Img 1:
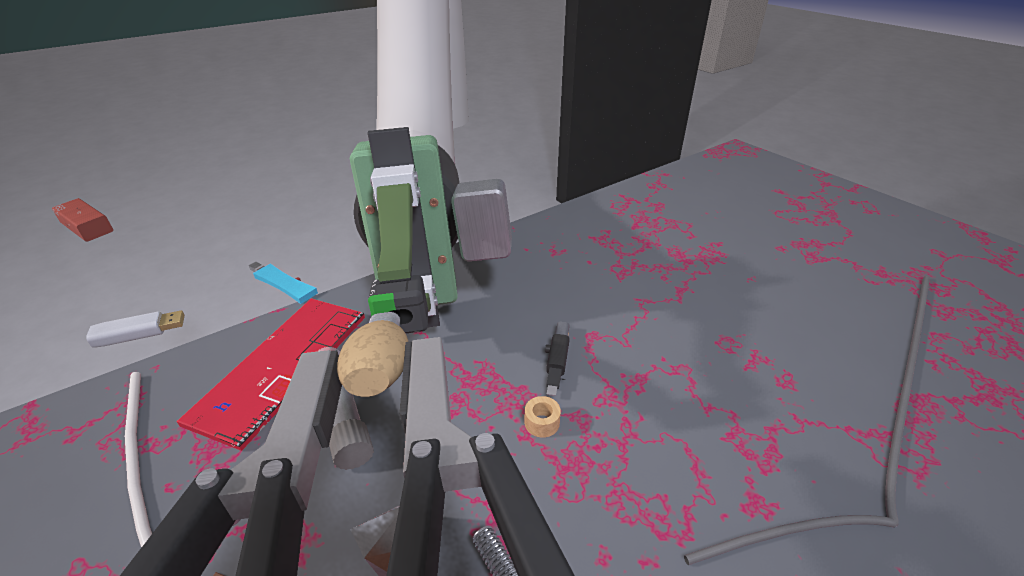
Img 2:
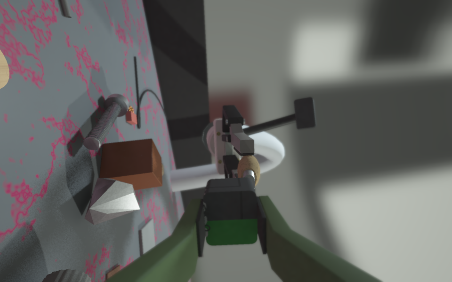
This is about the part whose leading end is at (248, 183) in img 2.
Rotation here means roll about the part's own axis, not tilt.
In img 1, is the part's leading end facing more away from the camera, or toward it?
away
